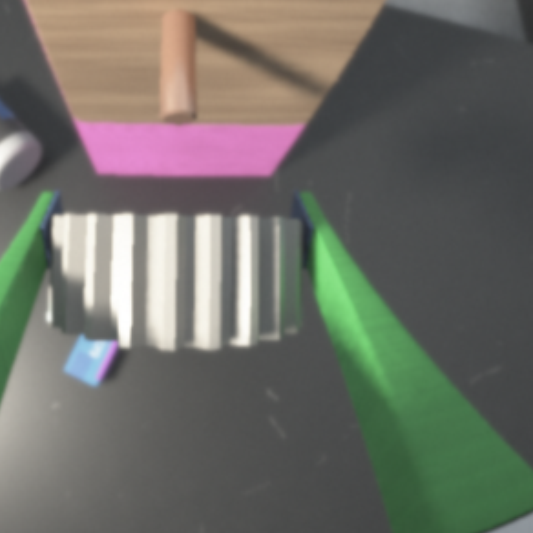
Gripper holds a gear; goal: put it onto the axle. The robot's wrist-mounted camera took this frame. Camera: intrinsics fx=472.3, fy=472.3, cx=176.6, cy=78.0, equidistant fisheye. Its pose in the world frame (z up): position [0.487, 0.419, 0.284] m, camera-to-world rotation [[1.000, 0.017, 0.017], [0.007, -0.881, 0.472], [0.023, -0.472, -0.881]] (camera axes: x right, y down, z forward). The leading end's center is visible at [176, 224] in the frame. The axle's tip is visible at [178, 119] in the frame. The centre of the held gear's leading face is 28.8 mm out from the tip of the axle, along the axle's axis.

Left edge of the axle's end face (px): [162, 119]
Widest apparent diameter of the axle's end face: 31 px
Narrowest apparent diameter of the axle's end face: 12 px
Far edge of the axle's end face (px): [178, 125]
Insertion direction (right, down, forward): [0.01, -0.88, 0.47]
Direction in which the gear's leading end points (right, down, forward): [0.01, -0.93, 0.36]
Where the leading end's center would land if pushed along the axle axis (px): [177, 107]
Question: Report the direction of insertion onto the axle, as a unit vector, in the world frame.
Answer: [0.00, 1.00, 0.00]
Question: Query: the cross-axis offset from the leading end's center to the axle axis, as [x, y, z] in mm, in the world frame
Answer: [0.4, 0.0, -7.5]
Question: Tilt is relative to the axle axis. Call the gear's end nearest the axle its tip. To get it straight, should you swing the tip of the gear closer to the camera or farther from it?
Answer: farther
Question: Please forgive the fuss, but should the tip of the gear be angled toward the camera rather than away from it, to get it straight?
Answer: No
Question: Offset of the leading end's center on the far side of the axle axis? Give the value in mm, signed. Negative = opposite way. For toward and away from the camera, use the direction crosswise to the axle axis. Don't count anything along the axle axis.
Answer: -7.5
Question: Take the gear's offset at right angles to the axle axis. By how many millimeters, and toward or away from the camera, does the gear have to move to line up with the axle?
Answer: 7.5 mm away from the camera.
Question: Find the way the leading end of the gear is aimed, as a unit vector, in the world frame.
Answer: [0.01, 0.99, 0.13]
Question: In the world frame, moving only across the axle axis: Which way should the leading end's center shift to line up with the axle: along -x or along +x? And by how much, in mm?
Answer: 0.4 mm +x
